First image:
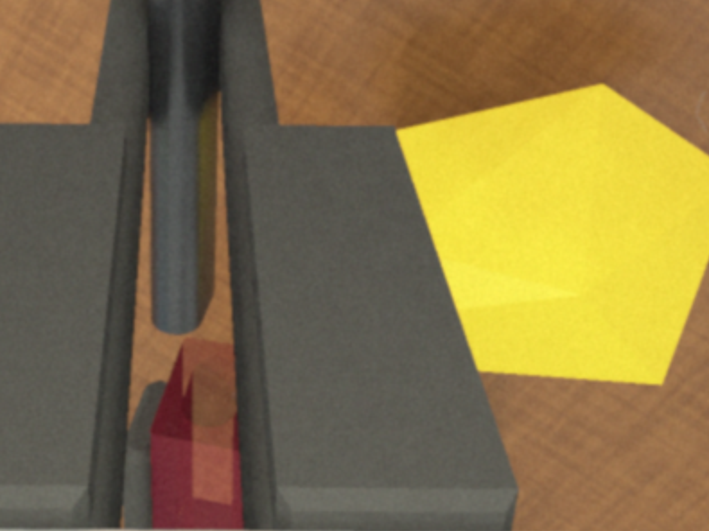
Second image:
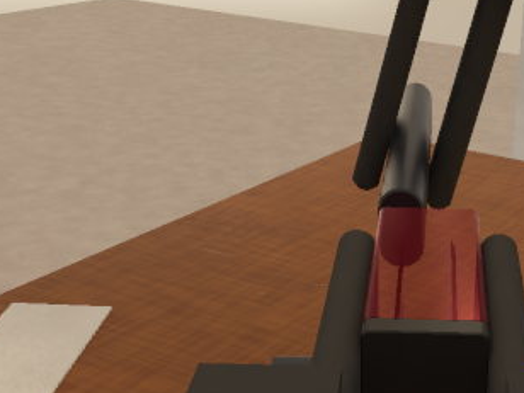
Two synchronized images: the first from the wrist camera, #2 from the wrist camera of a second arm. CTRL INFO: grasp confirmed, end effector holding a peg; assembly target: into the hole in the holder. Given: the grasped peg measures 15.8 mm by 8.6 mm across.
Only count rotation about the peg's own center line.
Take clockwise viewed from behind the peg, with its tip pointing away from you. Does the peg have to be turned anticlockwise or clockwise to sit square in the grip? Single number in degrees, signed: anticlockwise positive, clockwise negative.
16

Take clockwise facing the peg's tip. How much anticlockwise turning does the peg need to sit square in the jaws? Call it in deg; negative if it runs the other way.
-16

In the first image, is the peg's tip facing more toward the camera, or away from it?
away

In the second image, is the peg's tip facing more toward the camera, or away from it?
toward

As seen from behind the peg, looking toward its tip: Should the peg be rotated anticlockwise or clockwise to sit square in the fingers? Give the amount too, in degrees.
anticlockwise, 16°
